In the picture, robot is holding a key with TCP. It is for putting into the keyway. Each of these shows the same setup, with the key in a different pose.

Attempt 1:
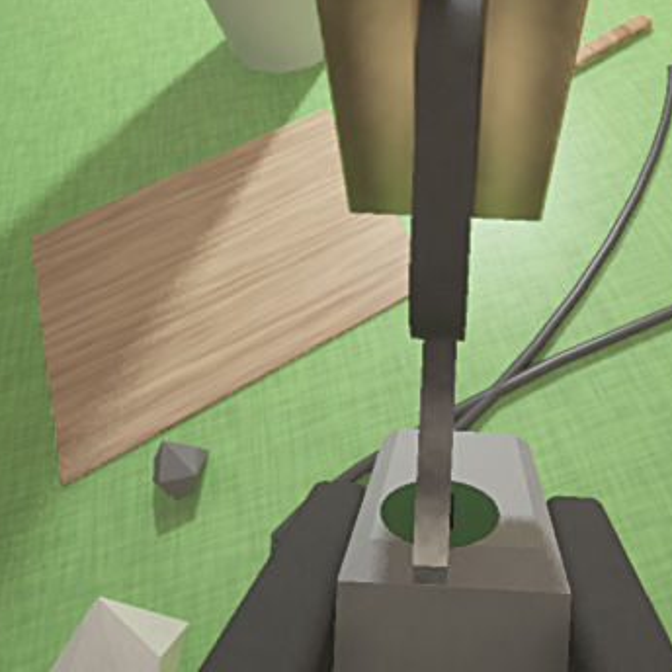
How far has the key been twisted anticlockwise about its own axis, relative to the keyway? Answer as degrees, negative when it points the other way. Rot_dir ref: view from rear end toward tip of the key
0
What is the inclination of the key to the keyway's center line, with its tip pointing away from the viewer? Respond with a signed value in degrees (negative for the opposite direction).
0
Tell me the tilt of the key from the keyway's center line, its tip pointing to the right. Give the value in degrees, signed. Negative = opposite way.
0
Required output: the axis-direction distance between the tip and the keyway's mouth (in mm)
0 mm

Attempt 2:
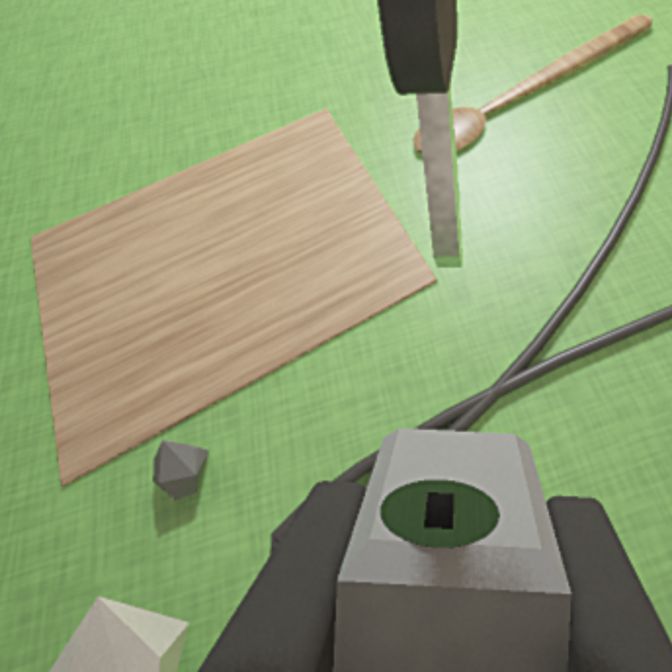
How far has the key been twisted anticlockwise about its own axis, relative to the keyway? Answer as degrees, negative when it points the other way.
-2
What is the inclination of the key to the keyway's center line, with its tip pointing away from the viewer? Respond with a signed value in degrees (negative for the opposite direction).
+30
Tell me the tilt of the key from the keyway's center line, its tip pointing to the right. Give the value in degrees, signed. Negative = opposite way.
+6
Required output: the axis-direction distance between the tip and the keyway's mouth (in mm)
25 mm

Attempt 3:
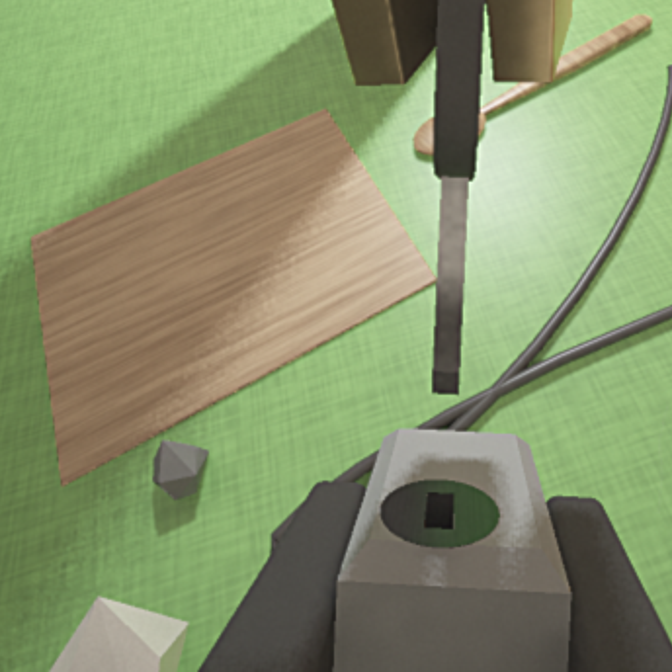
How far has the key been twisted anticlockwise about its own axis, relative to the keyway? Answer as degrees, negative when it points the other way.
0
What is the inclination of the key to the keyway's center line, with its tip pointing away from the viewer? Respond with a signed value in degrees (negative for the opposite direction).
0
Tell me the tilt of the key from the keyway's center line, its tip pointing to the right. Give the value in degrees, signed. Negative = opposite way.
0
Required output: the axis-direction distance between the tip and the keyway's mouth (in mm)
12 mm

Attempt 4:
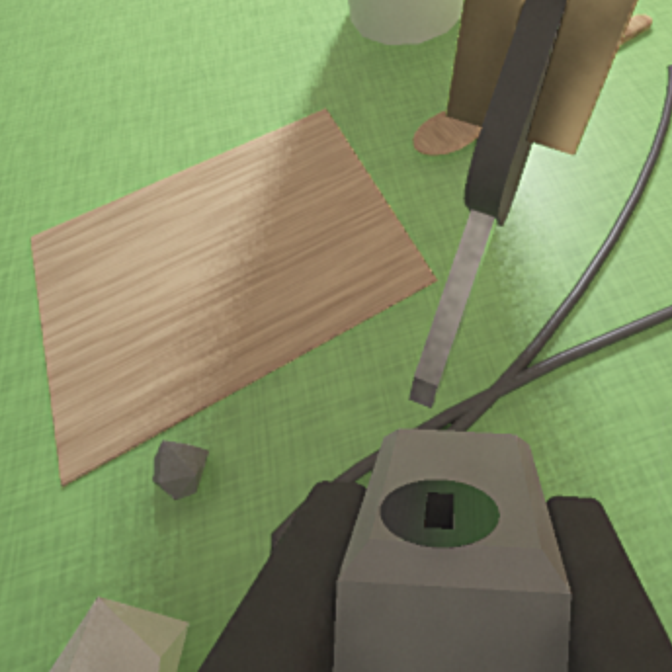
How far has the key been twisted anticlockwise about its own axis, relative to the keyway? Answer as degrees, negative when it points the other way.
-7
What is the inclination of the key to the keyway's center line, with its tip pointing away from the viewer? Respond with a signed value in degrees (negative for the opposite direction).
-6
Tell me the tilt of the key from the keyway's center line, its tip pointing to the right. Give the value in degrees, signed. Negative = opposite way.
-17
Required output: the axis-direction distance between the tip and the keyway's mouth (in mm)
9 mm

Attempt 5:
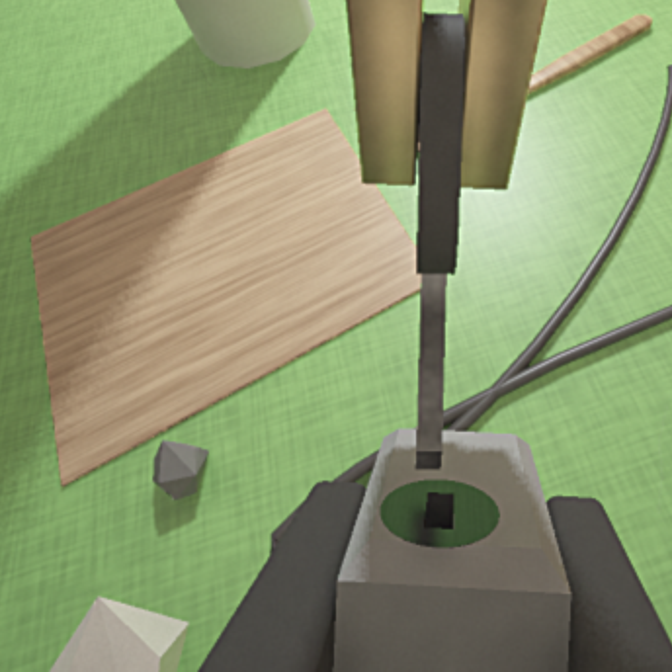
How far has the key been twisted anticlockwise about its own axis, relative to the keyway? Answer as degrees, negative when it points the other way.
+4
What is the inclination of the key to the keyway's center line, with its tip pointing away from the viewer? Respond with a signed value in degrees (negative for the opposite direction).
0
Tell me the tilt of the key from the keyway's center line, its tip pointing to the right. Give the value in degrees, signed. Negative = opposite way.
+1
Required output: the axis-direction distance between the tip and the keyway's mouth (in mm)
3 mm

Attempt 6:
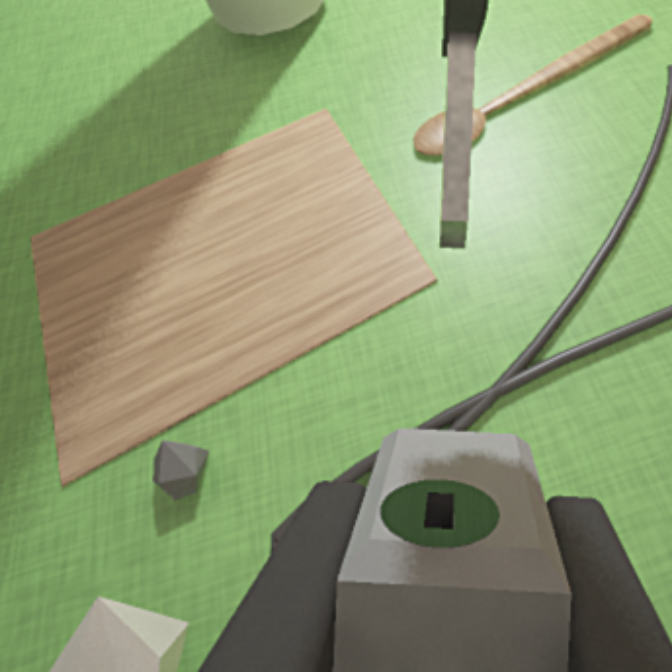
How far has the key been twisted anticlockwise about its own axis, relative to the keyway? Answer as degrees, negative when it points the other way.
+3
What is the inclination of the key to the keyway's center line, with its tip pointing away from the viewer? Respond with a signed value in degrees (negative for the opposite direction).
0
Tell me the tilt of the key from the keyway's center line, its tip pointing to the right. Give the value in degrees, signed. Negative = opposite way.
0
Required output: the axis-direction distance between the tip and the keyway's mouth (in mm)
27 mm

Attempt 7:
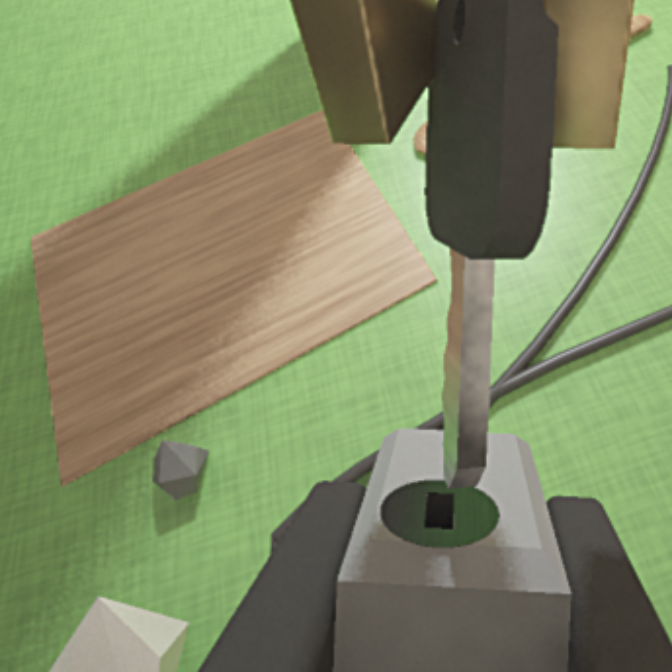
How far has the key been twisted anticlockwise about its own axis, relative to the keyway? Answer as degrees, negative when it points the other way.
+16
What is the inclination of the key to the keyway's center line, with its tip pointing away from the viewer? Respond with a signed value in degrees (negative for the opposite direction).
+2
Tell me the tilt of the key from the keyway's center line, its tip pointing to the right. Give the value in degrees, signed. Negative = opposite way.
0
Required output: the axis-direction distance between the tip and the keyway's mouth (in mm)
6 mm
